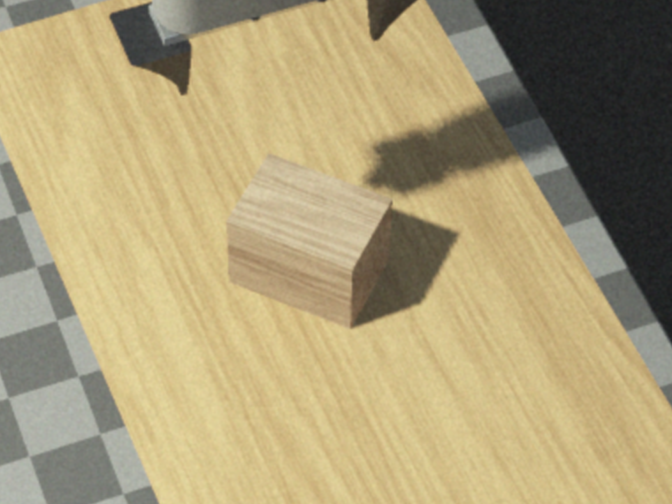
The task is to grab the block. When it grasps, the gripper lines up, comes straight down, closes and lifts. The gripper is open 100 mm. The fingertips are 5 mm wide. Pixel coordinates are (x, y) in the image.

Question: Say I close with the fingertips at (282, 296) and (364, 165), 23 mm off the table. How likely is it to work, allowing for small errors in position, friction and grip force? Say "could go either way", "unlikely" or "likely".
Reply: likely
